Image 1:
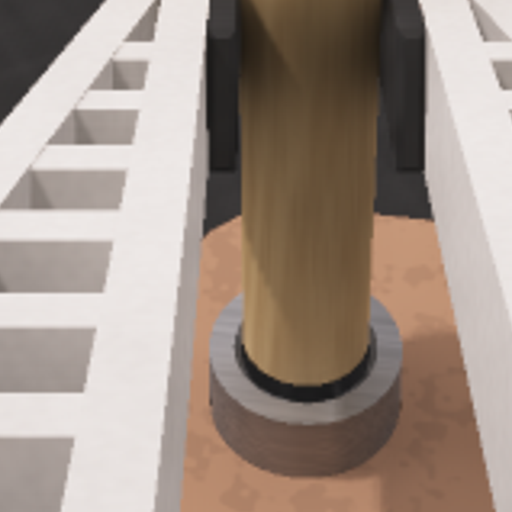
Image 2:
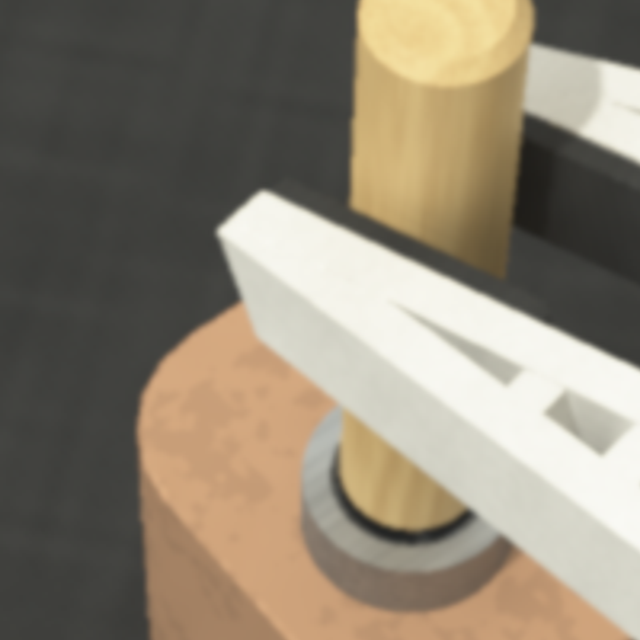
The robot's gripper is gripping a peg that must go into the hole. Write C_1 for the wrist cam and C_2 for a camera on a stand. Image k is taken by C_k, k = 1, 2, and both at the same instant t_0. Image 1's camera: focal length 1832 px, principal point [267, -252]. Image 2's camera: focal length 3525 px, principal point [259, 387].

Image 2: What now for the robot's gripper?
It's lined up and straight, so guide it straight in.
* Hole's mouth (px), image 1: [305, 345]
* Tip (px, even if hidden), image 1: [305, 344]
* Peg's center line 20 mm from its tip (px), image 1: [308, 164]
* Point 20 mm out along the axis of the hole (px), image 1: [308, 164]
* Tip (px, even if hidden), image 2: [411, 474]
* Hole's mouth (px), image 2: [411, 475]
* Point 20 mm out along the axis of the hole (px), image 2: [420, 329]
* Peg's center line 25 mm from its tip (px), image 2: [425, 290]
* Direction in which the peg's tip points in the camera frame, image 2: [0.00, 0.52, 0.85]
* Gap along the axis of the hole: 0.2 mm
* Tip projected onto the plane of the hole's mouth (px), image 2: [411, 475]
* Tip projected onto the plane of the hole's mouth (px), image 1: [305, 346]
